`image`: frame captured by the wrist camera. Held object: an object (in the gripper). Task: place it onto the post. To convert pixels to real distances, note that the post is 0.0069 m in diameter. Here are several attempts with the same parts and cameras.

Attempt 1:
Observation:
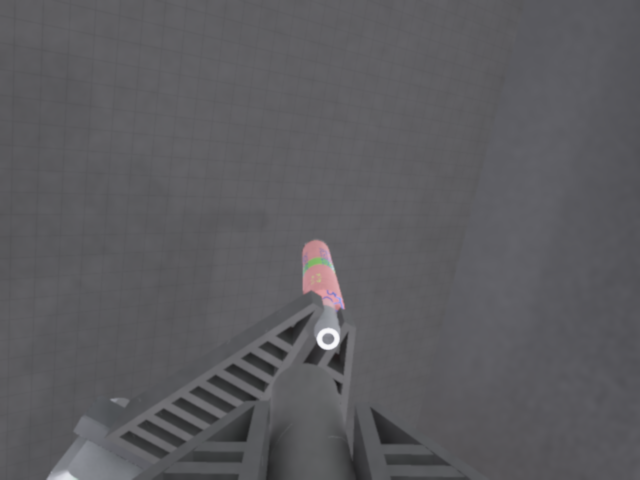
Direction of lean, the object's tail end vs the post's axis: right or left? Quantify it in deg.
Right, 2 degrees

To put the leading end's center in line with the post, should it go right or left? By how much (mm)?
Right, 6 mm

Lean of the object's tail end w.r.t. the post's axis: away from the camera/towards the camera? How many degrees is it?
0 degrees

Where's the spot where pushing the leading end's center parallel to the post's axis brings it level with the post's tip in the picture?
(303, 338)

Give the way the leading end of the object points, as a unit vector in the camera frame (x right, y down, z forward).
[-0.05, -0.18, 0.98]

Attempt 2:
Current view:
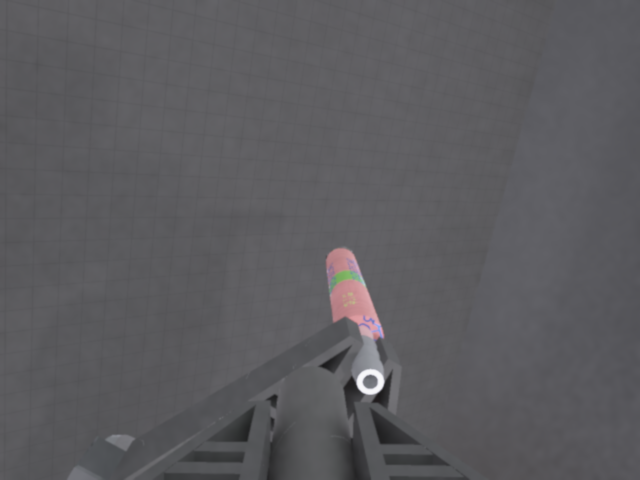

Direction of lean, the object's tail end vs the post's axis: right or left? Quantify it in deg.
0 degrees

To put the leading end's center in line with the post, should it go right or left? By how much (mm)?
Right, 12 mm

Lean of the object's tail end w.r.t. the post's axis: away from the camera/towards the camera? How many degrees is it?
Towards, 2 degrees

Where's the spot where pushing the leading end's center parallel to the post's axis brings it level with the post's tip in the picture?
(311, 382)

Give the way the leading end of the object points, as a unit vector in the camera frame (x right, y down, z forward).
[0.00, -0.15, 0.99]

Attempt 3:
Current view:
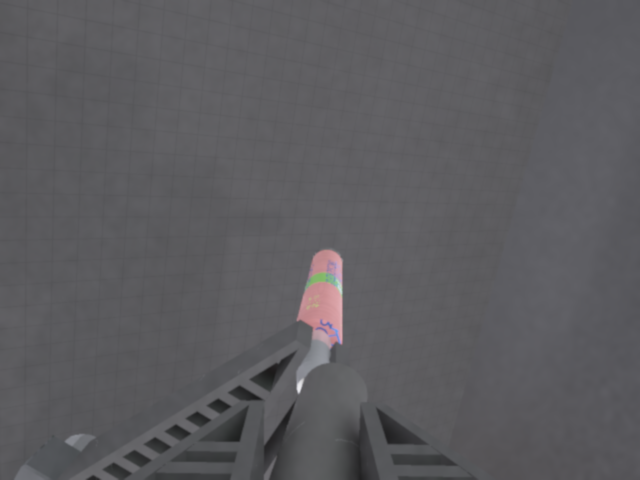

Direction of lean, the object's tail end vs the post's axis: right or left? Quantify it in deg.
Left, 5 degrees

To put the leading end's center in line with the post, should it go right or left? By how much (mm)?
Left, 5 mm

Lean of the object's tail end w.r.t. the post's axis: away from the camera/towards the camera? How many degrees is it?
Away, 1 degree

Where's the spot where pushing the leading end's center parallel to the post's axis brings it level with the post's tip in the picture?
(334, 389)

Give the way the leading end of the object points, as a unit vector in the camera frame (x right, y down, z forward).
[0.15, -0.19, 0.97]

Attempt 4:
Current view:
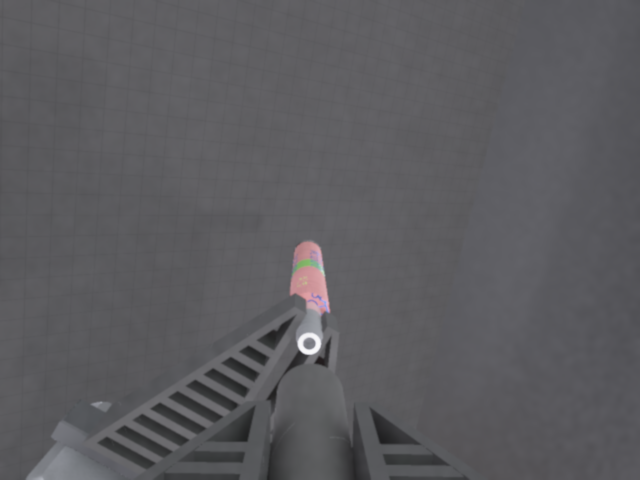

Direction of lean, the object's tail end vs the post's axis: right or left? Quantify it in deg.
0 degrees

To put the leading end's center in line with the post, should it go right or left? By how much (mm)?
0 mm

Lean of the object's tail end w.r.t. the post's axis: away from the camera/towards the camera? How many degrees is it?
0 degrees

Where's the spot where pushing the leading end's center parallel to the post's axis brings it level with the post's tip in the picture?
(309, 343)

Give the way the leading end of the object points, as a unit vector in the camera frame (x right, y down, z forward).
[-0.01, -0.17, 0.98]

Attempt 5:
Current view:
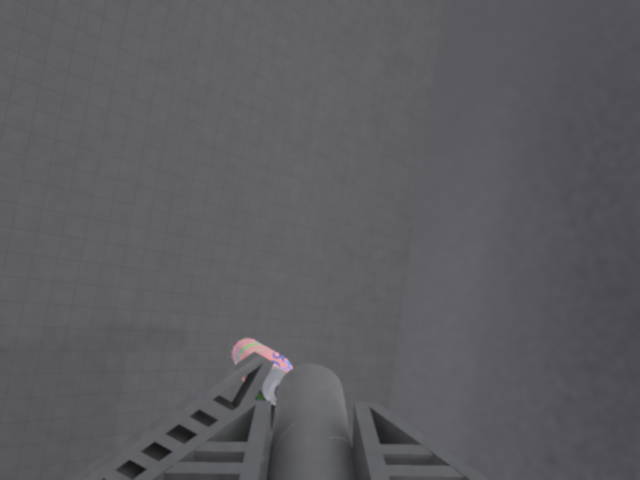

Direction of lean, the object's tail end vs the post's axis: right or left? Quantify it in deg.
Left, 10 degrees

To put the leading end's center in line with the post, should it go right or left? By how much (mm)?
Left, 5 mm

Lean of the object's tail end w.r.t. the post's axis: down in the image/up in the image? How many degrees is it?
Down, 18 degrees

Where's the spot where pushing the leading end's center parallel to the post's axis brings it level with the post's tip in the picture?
(307, 392)

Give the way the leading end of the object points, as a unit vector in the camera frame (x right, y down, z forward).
[-0.01, -0.17, 0.98]

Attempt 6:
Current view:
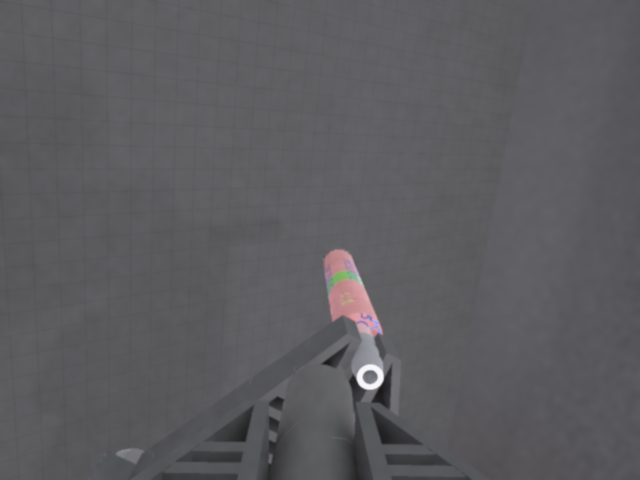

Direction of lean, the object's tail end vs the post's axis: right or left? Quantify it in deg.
Left, 3 degrees

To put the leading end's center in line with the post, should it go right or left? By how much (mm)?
Right, 11 mm

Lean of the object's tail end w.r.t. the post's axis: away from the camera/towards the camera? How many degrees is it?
Towards, 1 degree

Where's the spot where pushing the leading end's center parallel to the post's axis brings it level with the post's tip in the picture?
(318, 378)

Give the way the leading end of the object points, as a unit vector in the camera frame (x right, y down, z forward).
[0.05, -0.17, 0.98]

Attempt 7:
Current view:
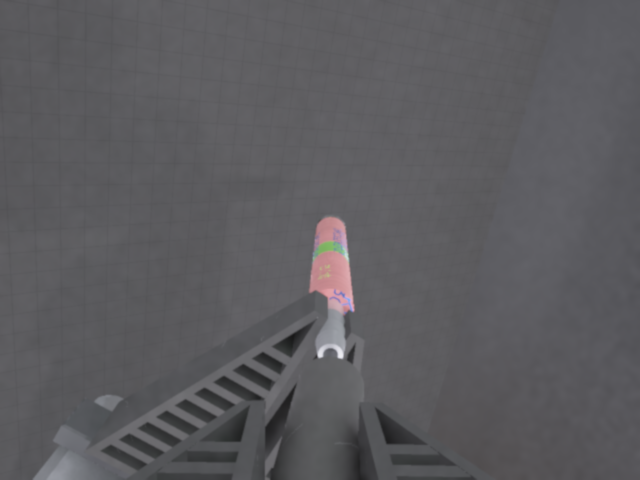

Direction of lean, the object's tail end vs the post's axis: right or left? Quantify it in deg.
Left, 5 degrees

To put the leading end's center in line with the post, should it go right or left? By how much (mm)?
0 mm

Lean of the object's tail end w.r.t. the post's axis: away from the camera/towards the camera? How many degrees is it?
0 degrees

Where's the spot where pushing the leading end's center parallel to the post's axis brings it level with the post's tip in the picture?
(330, 355)

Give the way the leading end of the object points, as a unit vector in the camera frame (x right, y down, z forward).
[0.13, -0.26, 0.96]

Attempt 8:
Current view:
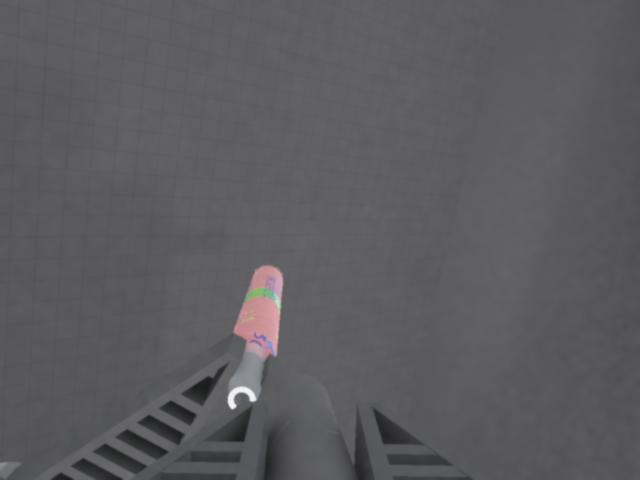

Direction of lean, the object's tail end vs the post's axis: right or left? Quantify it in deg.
Right, 3 degrees

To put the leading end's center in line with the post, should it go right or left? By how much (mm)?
Left, 11 mm

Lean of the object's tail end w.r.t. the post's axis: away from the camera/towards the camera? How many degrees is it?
Towards, 5 degrees

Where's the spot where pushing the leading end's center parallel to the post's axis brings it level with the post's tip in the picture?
(296, 398)

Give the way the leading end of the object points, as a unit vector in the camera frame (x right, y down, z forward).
[-0.10, -0.07, 0.99]
